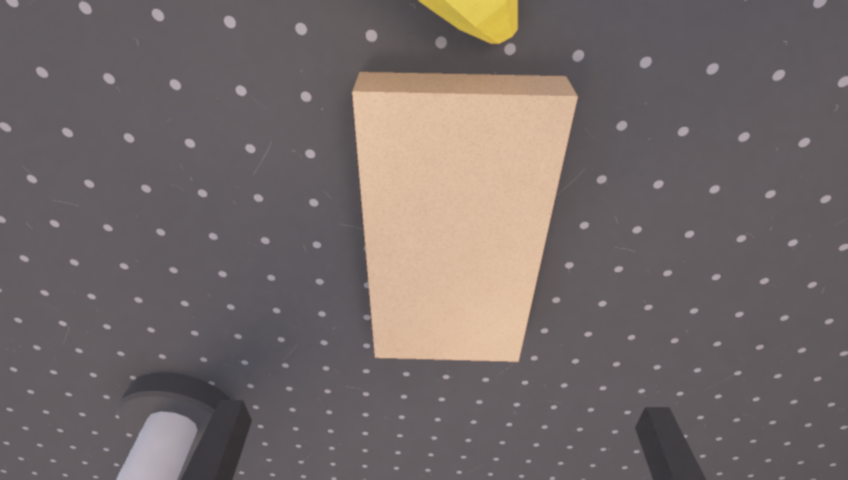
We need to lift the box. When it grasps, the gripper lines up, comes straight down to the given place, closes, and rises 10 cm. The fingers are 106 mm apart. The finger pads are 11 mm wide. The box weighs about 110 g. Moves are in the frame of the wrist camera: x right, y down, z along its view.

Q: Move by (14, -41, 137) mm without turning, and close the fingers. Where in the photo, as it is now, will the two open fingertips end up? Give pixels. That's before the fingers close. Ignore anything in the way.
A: (363, 249) and (552, 251)

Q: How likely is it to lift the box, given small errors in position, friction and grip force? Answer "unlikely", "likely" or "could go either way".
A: could go either way
